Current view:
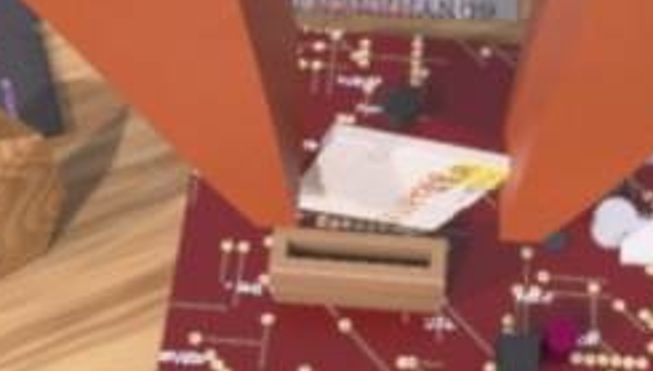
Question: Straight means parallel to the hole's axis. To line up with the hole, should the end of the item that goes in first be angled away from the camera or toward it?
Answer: toward
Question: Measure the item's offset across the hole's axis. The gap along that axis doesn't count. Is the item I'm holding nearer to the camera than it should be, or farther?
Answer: It's nearer than it should be.
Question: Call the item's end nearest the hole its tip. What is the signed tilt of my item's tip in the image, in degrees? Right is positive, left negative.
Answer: -16.1°
